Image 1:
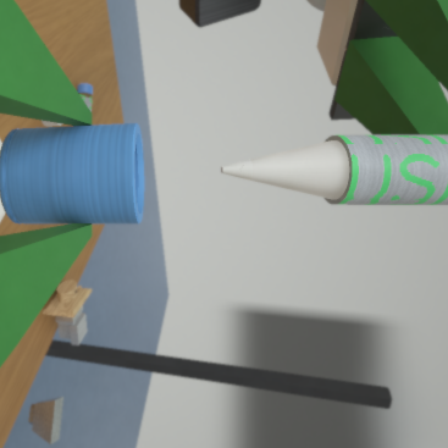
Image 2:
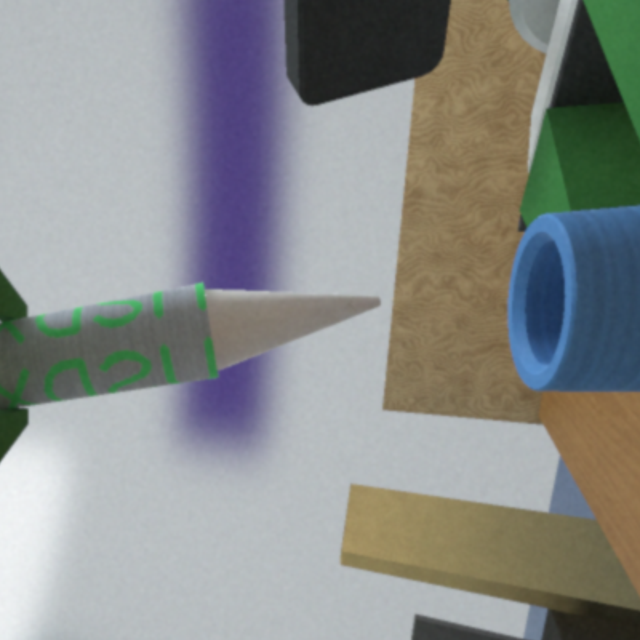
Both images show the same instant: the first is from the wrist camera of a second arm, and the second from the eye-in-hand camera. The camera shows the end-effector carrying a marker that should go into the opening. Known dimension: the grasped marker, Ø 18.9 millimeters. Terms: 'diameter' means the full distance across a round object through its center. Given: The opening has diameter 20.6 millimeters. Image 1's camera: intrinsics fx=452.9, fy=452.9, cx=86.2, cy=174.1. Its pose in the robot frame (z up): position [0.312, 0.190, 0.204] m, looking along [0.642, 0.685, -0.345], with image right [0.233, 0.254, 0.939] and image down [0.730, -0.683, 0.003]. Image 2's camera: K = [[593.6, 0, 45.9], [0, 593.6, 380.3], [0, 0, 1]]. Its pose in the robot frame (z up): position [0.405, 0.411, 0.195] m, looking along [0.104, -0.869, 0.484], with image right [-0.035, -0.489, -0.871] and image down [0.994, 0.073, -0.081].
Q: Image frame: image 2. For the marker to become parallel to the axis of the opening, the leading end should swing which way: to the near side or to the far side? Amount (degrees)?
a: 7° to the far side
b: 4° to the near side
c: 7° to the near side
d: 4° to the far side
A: c

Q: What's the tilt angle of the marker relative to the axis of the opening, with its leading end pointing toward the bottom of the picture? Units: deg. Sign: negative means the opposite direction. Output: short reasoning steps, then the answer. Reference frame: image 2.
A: Leading end at (379, 301)
50 mm back along its center line: (112, 347)
If it were straight, that would be at (115, 312)
The difference has a component of 33.9 px toward the bottom of the picture
At about 4.74 px/mm, that's 33.9 / 4.74 = 7.2 mm
Its tail end leans asin(7.2 / 50) = 8° that way, so its leading end points toward the top of the picture
Answer: -8

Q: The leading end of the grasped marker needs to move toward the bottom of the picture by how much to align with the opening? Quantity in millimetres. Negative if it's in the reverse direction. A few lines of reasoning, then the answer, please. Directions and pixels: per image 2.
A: Leading end at (379, 301), opening at (535, 304)
Gap along the axis ≈ 22.8 mm
Pushed straight in, it lands at (533, 294)
Its miss has a component of 9.9 px toward the top of the picture
Scale that way ≈ 6.01 px/mm
Offset = 9.9 / 6.01 = 1.6 mm
Answer: +1.6

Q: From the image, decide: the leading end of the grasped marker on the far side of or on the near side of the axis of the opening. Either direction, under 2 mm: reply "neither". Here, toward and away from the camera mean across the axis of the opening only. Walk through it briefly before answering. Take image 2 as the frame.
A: Image 2: leading end at (379, 301), opening at (535, 304)
Image 1: leading end at (221, 169), opening at (139, 173)
Let g be the gap along the axis, d the offset away from image 2's camera, and s the offset downward in image 2
s ≈ -1.6 mm
In image 2 it looks 22.2 mm out along the axis: 0.96 g + 0.28 d = 22.2
In image 1 it looks -0.4 mm across the axis (down is positive): 0.65 d + 0.76 s = -0.4
Solving: g = 22.8 mm, d = 1.3 mm
Answer: neither

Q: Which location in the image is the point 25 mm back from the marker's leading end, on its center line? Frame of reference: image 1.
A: (314, 169)

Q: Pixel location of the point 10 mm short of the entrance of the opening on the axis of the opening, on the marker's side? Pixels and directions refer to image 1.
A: (174, 172)

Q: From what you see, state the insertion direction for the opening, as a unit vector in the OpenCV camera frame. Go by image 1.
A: [-0.98, 0.02, 0.22]

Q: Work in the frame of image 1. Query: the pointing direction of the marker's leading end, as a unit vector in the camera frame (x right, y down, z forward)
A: [-1.00, 0.00, 0.03]

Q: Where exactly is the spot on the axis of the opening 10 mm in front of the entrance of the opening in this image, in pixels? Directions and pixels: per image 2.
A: (464, 306)

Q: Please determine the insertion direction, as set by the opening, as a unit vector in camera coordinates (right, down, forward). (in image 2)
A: [0.92, 0.00, -0.39]

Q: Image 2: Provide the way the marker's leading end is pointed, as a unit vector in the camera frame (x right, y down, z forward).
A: [0.95, -0.15, -0.28]

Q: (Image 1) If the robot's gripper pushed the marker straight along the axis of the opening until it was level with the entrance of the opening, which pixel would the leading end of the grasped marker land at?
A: (138, 171)

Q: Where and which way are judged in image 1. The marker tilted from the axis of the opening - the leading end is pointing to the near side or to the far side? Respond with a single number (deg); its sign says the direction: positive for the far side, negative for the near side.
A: -11

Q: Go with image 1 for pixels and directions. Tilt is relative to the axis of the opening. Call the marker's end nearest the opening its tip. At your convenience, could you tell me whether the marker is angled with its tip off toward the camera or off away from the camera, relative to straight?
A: Toward
